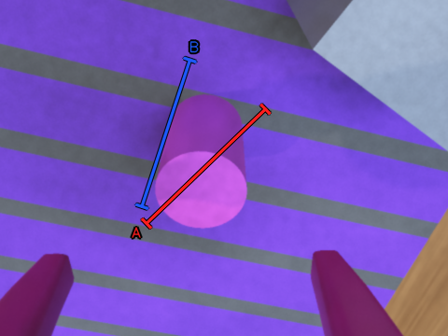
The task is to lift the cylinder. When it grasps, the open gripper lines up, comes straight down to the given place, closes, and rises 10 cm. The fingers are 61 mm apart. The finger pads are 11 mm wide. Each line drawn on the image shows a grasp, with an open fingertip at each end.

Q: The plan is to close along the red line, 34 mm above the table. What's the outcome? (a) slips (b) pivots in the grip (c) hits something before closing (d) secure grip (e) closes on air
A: d
